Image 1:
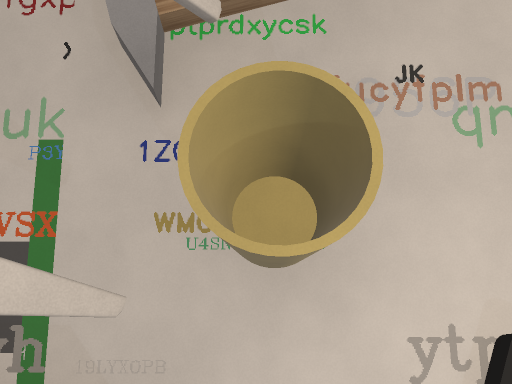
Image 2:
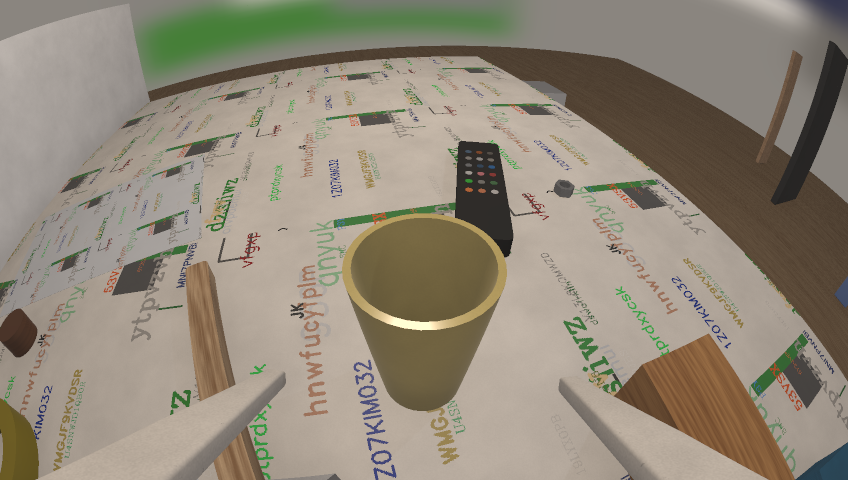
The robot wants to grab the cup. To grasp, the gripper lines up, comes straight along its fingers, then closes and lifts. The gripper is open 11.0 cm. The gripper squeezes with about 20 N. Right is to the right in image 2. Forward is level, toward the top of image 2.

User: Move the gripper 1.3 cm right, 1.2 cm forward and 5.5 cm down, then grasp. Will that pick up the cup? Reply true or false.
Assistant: false

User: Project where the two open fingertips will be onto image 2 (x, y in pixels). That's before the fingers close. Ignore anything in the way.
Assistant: [342, 408] and [545, 409]
